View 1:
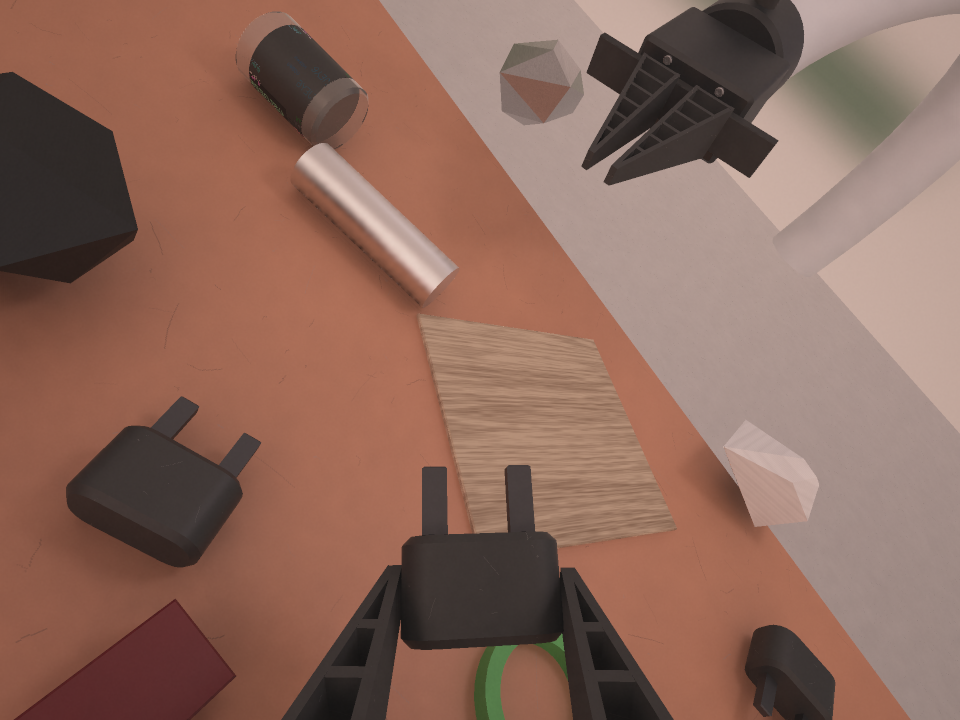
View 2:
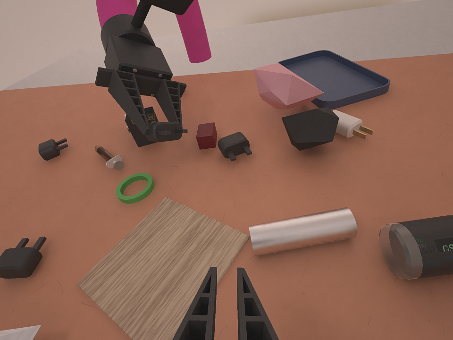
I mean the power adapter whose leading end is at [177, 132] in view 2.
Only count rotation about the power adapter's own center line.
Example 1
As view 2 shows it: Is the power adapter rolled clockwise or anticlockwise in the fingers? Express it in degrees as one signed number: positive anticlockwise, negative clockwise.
7
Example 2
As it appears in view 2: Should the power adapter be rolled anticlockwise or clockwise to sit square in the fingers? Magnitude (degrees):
7° clockwise
